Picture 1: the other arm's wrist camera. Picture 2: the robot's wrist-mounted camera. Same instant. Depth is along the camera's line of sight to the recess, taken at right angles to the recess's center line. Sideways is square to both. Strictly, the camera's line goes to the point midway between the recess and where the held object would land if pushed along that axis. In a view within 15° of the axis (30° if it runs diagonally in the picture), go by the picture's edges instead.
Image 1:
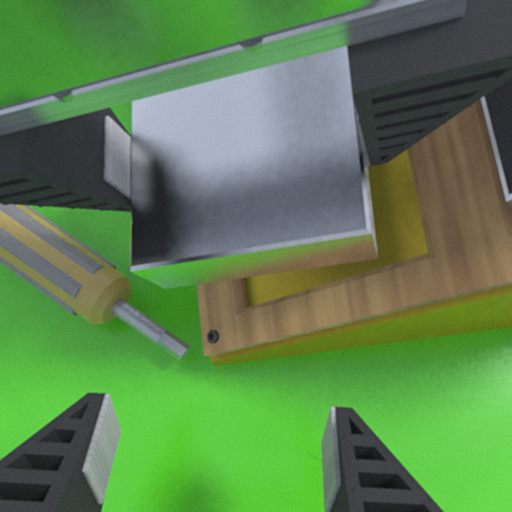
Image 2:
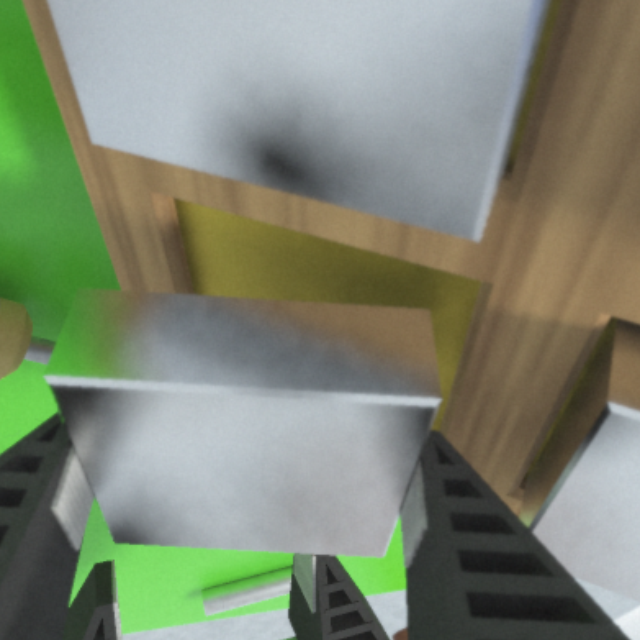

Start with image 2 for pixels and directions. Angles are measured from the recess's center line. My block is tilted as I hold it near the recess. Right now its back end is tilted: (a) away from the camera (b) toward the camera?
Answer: b
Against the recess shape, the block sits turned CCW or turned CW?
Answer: CW
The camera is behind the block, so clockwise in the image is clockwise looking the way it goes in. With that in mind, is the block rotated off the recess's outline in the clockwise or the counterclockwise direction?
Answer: It's rotated off in the clockwise direction.
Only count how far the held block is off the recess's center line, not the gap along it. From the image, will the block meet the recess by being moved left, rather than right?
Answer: No
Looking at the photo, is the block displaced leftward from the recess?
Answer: Yes
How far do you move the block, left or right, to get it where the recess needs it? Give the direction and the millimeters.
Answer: 5 mm right
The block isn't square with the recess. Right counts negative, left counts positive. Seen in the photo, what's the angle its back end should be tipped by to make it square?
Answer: 19°
